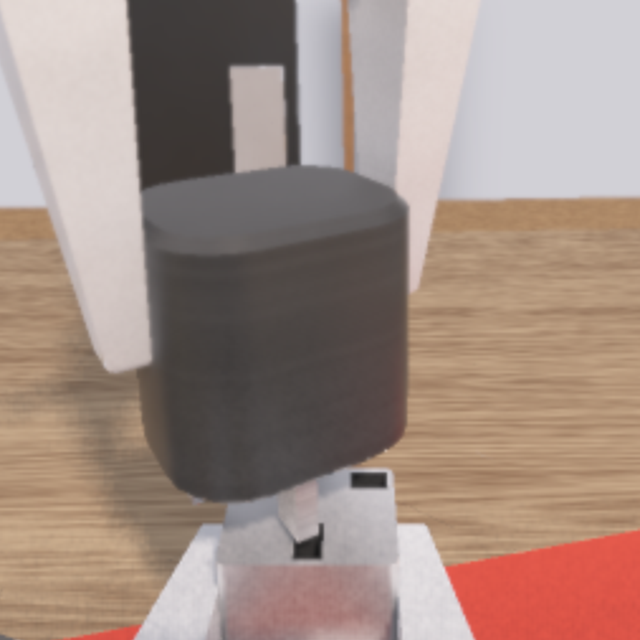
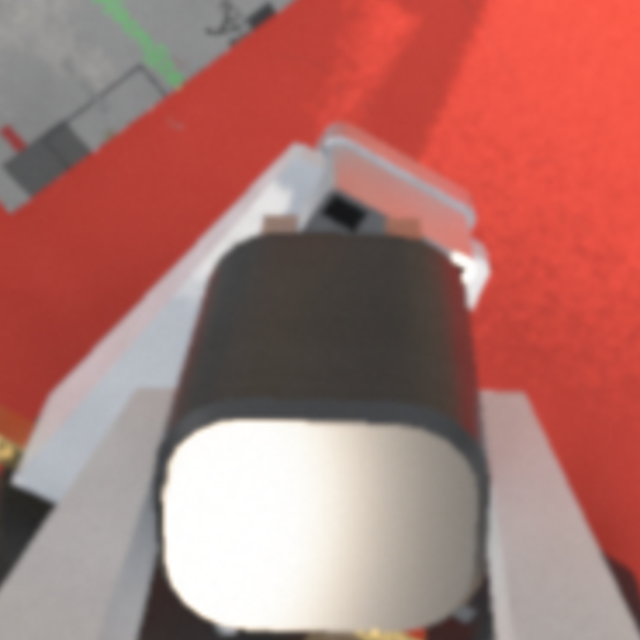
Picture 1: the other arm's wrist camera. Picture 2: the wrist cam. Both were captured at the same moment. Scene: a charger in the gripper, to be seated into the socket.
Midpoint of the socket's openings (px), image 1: (310, 512)
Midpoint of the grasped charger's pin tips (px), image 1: (280, 503)
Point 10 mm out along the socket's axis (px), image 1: (310, 467)
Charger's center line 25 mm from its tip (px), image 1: (274, 385)
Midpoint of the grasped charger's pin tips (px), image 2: (341, 270)
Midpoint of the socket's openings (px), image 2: (368, 278)
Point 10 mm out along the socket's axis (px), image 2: (367, 311)
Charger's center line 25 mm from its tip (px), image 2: (334, 357)
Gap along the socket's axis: 2 mm
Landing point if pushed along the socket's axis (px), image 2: (342, 264)
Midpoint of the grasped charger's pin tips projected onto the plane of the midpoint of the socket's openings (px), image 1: (280, 512)
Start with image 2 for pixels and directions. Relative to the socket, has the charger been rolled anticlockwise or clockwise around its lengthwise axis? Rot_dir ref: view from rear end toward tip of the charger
Anticlockwise
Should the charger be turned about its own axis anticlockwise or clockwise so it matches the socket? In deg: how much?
Clockwise, 31 degrees
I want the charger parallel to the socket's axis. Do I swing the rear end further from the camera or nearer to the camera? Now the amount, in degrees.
Further, 1 degree
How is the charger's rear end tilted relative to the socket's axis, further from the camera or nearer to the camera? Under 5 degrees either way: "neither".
neither
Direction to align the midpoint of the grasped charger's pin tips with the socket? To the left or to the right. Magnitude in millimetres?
Right, 5 mm
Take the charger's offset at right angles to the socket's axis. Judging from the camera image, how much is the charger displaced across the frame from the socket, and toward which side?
5 mm toward the left
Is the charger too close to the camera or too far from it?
Too close
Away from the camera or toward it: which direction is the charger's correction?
Away from the camera.
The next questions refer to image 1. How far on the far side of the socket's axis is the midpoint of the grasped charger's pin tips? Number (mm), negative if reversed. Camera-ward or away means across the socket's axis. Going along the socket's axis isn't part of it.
1
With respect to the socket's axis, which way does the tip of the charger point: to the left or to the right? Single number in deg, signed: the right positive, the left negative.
1
